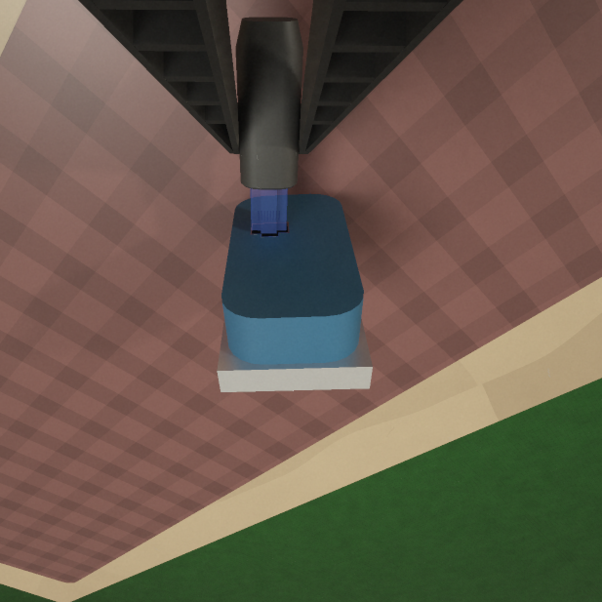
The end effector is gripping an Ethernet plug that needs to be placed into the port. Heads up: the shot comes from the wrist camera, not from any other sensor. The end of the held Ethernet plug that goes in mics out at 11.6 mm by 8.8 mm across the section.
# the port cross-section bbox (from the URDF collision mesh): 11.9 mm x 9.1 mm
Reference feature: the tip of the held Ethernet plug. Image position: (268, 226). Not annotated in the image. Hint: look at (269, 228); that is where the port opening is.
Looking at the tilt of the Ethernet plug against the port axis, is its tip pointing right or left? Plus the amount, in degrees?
left, 3°
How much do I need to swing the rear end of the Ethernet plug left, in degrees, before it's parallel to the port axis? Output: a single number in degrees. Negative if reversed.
3
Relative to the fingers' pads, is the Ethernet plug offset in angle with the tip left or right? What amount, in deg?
0°
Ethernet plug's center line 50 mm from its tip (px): (269, 51)
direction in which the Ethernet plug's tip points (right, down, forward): [0.00, 0.75, 0.66]
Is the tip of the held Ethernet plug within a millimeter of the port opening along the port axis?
yes
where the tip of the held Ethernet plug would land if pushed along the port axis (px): (268, 227)
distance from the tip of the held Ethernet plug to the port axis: 1 mm
